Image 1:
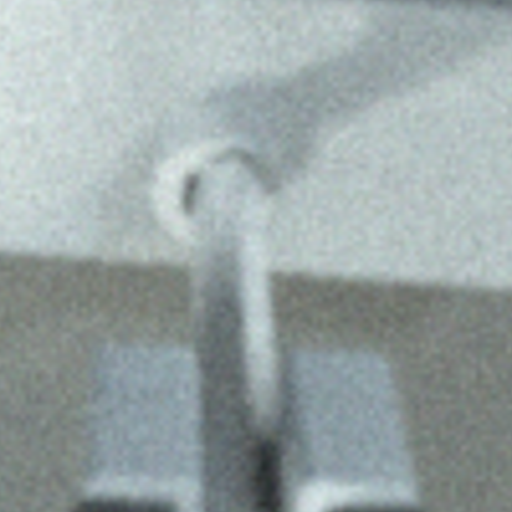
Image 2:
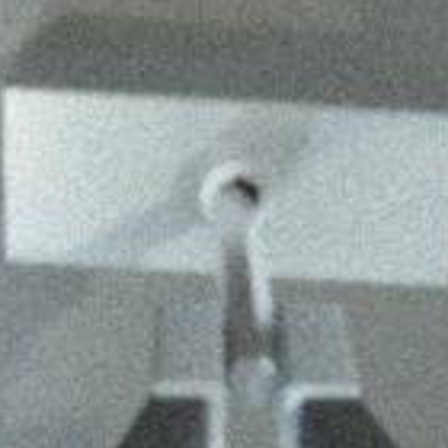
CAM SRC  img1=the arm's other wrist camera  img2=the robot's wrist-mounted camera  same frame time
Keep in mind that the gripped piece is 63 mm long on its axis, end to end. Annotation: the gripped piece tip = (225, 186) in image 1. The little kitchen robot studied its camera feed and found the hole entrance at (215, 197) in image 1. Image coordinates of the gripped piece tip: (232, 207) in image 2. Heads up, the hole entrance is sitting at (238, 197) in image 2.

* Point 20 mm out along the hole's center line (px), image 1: (220, 283)
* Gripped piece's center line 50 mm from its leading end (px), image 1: (236, 458)
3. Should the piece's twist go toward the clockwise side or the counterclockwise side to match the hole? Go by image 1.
counterclockwise
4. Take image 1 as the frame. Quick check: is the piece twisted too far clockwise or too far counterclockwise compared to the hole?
clockwise
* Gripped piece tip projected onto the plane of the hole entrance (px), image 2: (232, 205)
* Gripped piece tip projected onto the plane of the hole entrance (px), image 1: (225, 184)
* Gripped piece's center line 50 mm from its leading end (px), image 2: (248, 336)
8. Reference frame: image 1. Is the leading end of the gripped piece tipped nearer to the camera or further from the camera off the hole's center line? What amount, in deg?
Nearer, 3 degrees
